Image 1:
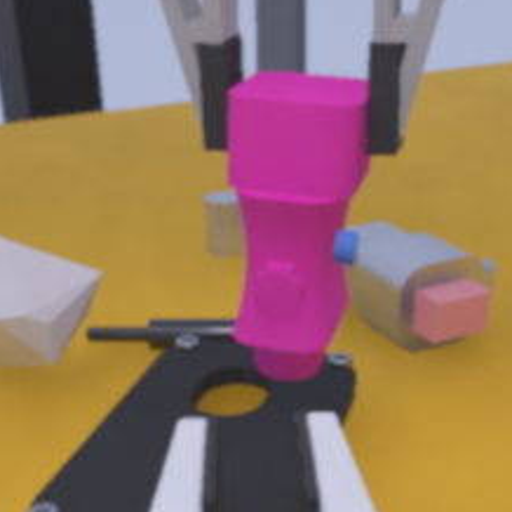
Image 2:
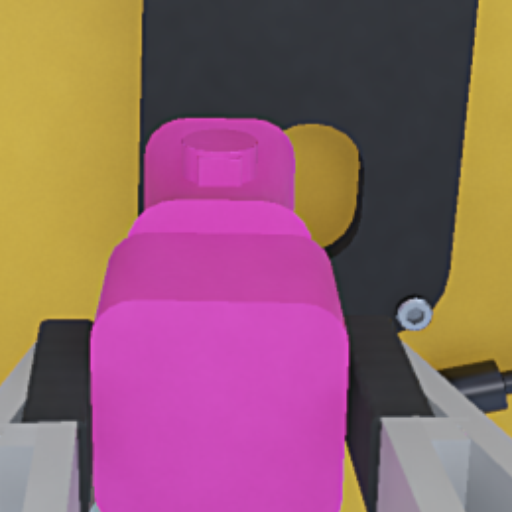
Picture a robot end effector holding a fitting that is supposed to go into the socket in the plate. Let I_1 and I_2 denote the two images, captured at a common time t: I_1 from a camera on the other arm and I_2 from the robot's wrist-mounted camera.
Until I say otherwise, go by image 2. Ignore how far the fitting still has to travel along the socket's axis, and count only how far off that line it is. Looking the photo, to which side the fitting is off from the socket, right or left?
Left
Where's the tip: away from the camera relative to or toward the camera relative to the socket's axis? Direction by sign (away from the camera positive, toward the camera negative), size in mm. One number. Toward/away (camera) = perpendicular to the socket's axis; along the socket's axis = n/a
-6
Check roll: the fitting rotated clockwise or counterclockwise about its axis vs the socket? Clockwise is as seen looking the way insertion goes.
counterclockwise
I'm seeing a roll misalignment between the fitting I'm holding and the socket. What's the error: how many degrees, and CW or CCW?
1.9° CCW
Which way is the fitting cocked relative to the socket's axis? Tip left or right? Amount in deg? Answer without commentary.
right, 2.7°
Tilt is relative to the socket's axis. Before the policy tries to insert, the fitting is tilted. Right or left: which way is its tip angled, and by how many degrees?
Right, 2.7 degrees
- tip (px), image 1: (290, 359)
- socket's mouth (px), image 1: (231, 389)
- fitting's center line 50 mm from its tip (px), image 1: (303, 126)
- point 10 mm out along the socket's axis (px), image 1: (230, 351)
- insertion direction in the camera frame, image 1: [0.02, 0.85, 0.52]
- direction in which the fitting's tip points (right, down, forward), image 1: [-0.03, 0.84, 0.54]
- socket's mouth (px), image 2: (308, 195)
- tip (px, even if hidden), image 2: (219, 206)
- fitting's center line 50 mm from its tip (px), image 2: (218, 384)
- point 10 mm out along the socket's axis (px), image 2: (317, 219)
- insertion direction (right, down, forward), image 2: [0.01, -0.26, 0.96]
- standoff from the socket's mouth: 11 mm
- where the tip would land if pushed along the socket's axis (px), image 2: (215, 180)
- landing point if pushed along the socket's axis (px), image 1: (290, 401)
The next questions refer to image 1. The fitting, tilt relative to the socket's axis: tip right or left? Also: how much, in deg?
left, 2.7°
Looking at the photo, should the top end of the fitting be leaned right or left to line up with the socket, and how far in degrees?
Left, 2.7°
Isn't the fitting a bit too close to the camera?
Yes
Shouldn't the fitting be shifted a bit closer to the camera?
No
